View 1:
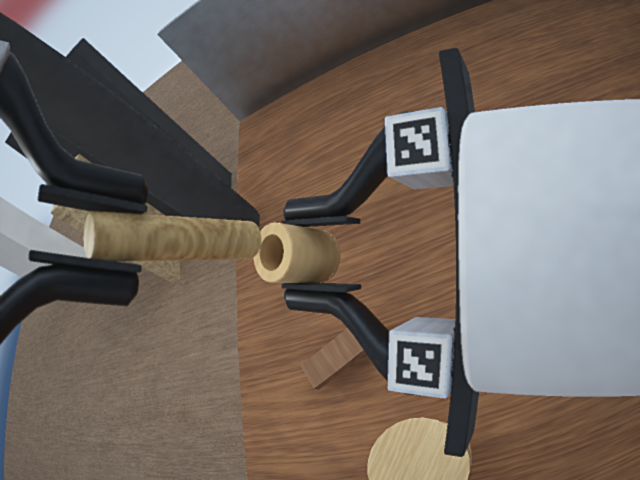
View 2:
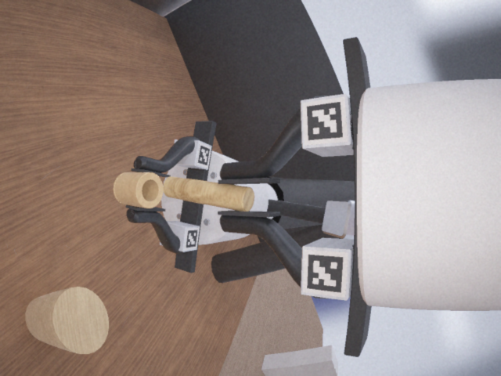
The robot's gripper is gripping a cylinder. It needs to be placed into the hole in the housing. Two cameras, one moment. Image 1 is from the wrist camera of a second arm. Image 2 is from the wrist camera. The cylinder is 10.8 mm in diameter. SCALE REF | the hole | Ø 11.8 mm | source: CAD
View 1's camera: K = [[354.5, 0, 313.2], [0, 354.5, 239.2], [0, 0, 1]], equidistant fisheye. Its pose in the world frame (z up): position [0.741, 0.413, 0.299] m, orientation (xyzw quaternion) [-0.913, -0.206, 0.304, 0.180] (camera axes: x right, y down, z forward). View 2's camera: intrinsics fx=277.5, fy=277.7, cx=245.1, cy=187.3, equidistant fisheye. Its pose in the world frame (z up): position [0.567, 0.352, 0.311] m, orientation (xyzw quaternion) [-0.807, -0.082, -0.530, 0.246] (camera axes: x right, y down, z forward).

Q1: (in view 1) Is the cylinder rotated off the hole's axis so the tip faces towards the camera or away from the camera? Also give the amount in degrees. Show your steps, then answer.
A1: If it were straight, the cylinder would be seen about 53° from end-on
It's seen about 50° from end-on
Its back end leans 53 - 50 = 3° towards the camera, so its tip points away from the camera
Answer: 3 degrees away

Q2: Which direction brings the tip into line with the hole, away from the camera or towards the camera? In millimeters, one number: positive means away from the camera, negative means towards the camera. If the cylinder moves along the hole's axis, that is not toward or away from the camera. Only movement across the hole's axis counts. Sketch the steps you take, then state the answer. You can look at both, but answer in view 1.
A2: View 1: tip at [250, 240], hole at [271, 252]
View 2: tip at [169, 186], hole at [150, 190]
Let g be the gap along the axis, d the offset away from view 1's camera, and s the offset downward in view 1
s ≈ -3.1 mm
In view 1 it looks 6.4 mm out along the axis: 0.76 g + 0.65 d + 0.01 s = 6.4
In view 2 it looks 9.9 mm out along the axis: 0.63 g - 0.78 d - 0.09 s = 9.9
Solving: g = 11.2 mm, d = -3.3 mm
Answer: 3.3
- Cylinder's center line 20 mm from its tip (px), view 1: [190, 238]
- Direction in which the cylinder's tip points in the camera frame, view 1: [0.64, 0.02, 0.77]
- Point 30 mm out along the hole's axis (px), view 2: [190, 193]
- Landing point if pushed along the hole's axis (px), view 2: [156, 185]
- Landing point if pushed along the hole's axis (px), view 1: [279, 243]

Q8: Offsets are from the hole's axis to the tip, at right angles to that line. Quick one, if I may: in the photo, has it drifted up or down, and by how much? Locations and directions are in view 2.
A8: Up, 2.7 mm

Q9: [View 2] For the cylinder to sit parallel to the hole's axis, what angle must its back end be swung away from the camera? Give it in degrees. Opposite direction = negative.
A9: -3
